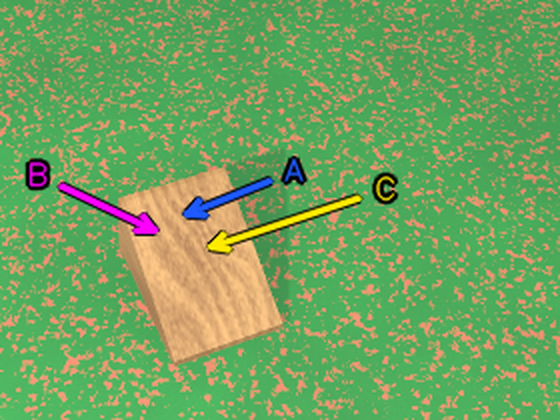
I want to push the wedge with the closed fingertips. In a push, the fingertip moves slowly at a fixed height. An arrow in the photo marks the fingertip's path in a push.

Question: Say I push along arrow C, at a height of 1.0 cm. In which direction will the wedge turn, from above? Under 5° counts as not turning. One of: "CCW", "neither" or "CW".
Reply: neither
